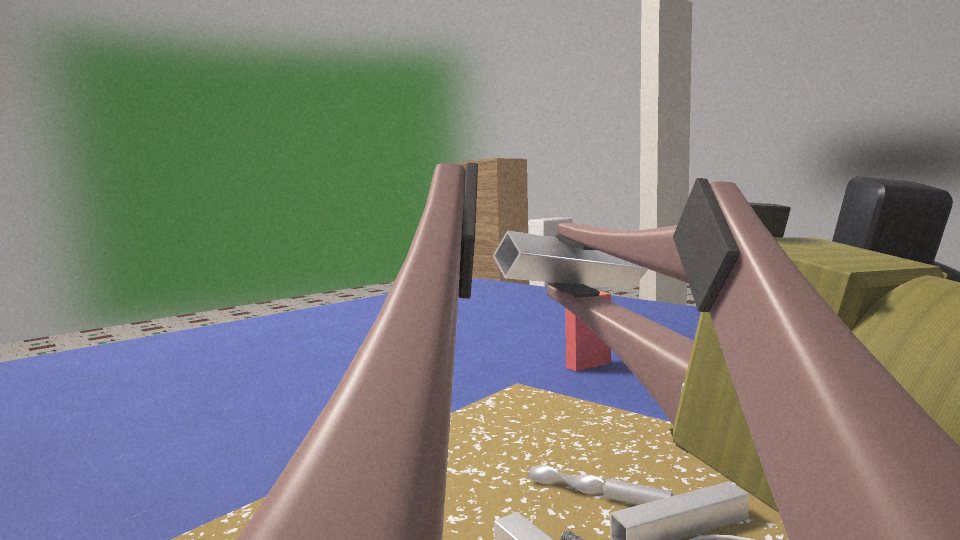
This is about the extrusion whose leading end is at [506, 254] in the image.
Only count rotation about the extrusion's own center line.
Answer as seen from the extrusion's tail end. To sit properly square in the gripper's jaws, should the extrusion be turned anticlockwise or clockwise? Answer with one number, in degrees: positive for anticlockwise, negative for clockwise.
-26
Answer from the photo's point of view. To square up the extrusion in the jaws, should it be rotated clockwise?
No
